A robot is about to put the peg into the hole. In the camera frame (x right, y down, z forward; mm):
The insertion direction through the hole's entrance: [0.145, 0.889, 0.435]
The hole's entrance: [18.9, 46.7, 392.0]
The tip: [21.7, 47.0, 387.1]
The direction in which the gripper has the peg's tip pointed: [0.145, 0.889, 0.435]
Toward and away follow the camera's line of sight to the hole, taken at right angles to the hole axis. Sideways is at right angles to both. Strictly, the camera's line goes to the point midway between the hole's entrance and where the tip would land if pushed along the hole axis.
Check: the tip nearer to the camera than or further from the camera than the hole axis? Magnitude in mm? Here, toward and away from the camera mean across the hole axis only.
Nearer, 5 mm
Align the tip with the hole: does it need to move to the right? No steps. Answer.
No
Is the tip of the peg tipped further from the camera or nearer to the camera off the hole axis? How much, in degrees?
0°
